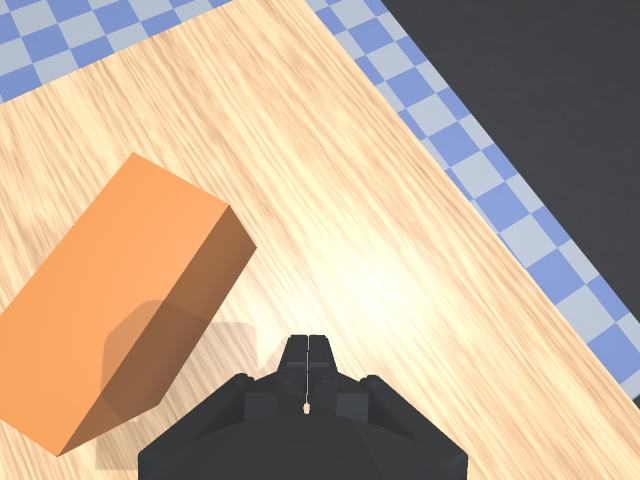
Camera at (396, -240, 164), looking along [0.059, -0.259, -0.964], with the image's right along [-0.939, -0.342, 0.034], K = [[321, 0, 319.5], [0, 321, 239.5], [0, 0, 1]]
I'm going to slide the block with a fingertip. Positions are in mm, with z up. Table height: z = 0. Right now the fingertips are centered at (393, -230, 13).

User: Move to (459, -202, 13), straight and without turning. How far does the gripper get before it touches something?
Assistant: About 32 mm

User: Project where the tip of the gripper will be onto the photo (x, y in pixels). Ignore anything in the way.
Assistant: (143, 360)

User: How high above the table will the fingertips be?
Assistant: 13 mm
